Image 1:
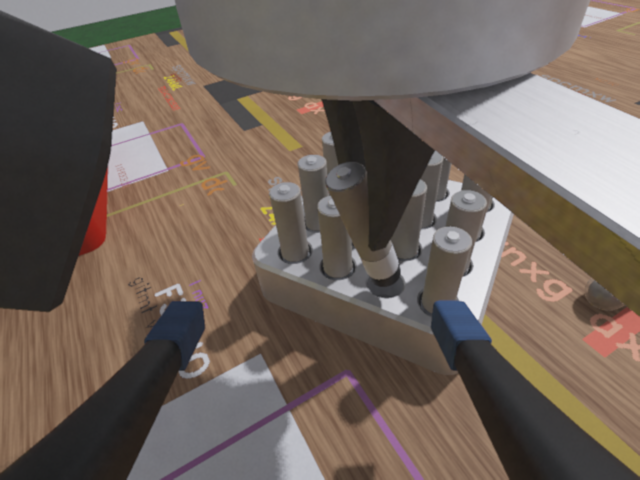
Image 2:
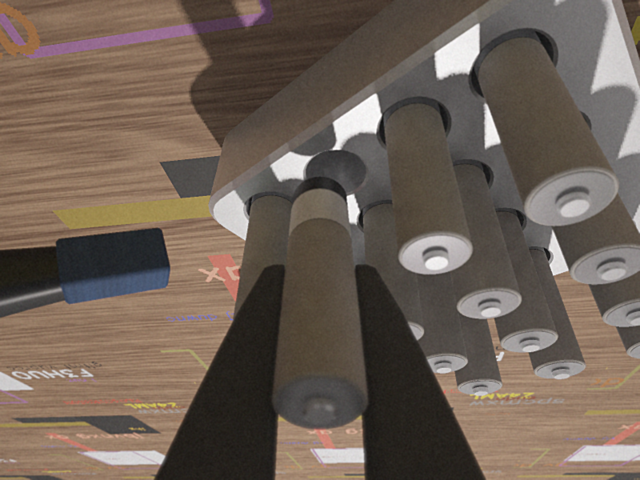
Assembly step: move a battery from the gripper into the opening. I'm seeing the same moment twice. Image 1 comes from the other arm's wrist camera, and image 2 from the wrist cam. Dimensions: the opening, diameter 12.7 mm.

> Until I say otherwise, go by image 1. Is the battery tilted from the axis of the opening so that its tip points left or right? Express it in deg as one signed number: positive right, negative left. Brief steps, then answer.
Tip at (385, 273)
30 mm back along its center line: (360, 213)
If it were straight, that would be at (389, 202)
The difference has a component of 28.5 px left
At about 3.72 px/mm, that's 28.5 / 3.72 = 7.7 mm
Its rear end leans asin(7.7 / 30) = 15° that way, so its tip points right
=> 15
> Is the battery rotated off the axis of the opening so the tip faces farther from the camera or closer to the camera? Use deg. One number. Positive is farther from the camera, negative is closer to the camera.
7
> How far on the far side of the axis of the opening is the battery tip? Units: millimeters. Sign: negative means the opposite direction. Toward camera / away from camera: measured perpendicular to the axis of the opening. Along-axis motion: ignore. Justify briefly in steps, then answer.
Image 1: tip at (385, 273), opening at (385, 282)
Image 2: tip at (320, 200), opening at (335, 175)
Let g be the gap along the axis, d the offset away from image 1's camera, and s the offset to the right in image 1
s ≈ -0.2 mm
In image 1 it looks 2.9 mm out along the axis: 0.63 g + 0.78 d = 2.9
In image 2 it looks -3.0 mm across the axis (right is positive): 0.85 d - 0.53 s = -3.0
Solving: g = 9.1 mm, d = -3.7 mm
=> -3.7
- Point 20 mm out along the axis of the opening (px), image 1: (388, 242)
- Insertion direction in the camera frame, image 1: [0.08, 0.72, 0.69]
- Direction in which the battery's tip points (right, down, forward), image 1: [0.35, 0.62, 0.71]
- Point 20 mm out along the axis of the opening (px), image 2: (335, 252)
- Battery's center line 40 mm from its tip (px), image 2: (320, 374)
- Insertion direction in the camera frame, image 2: [0.02, -0.79, 0.61]
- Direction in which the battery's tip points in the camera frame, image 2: [0.00, -0.58, 0.81]
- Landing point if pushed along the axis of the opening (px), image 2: (320, 167)
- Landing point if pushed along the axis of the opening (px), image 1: (384, 291)
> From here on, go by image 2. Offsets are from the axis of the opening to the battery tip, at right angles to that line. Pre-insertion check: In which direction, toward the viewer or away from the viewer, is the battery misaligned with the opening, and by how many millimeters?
Toward the viewer, 2.1 mm
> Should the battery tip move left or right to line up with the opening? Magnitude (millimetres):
Right, 3.1 mm
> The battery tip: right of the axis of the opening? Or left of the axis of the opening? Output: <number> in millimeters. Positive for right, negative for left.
-3.1
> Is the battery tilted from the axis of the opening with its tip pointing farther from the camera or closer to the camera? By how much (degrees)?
Farther, 16°
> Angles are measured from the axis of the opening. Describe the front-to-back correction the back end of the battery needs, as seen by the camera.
Leaning away from the camera
